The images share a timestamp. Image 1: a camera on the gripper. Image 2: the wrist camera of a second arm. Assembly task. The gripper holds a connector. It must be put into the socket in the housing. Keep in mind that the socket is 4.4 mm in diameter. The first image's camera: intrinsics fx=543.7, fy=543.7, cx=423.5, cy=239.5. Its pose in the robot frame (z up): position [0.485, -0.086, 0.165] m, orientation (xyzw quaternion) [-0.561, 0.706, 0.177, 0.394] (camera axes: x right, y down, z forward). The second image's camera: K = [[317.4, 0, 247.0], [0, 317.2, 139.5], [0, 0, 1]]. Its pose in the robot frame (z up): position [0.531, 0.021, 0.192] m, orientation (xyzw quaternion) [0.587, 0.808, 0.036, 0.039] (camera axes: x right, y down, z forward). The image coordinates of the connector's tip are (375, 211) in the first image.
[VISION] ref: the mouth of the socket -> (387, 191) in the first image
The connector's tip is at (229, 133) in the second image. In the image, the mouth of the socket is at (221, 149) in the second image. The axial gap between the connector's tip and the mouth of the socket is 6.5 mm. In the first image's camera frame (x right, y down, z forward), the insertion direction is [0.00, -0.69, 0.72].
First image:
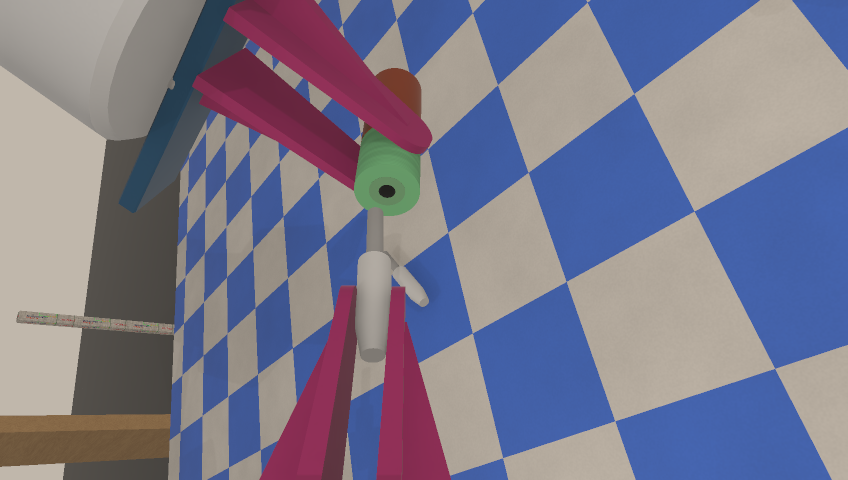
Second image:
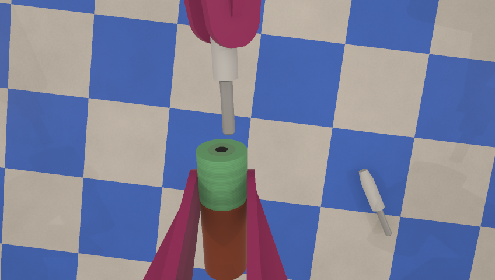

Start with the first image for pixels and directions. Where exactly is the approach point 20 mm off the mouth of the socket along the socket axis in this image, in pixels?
(382, 244)
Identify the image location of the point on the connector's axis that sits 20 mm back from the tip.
(374, 269)
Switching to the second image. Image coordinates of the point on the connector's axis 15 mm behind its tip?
(226, 88)
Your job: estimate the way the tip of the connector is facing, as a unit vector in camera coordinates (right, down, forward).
[0.03, 0.93, 0.38]
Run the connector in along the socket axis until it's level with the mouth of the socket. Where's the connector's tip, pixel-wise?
(229, 151)
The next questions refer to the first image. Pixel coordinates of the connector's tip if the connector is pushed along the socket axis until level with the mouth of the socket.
(377, 195)
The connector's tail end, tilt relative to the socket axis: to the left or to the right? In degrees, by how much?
3 degrees right
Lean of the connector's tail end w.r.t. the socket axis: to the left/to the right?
Right
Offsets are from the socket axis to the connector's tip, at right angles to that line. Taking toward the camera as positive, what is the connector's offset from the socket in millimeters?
-1.8 mm
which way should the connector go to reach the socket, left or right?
right
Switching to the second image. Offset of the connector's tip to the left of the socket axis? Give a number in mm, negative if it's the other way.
-2.6
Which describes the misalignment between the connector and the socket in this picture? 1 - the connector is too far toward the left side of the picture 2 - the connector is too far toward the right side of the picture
2
